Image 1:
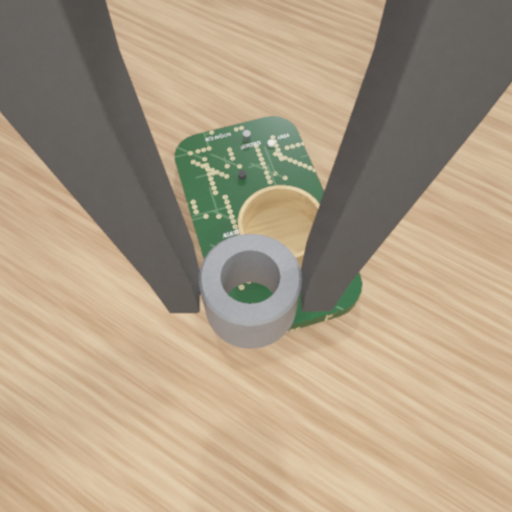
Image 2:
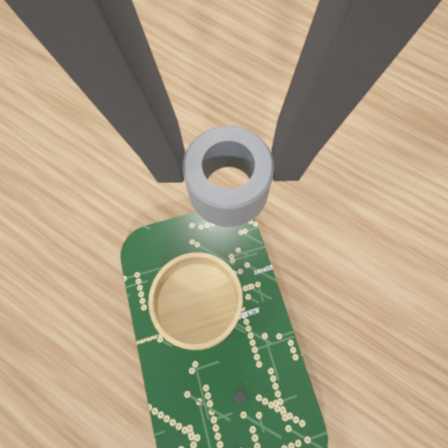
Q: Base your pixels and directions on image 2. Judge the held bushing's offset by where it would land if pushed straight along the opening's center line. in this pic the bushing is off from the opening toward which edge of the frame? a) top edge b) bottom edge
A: a
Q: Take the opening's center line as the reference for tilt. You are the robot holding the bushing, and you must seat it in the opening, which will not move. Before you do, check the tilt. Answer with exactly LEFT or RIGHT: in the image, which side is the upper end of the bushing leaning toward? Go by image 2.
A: LEFT
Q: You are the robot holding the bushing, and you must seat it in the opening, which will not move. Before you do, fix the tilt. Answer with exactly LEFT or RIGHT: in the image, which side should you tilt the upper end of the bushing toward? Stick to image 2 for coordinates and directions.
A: RIGHT
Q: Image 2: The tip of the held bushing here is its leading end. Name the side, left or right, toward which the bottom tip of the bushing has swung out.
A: right
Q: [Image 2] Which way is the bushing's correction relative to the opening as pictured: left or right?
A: Left
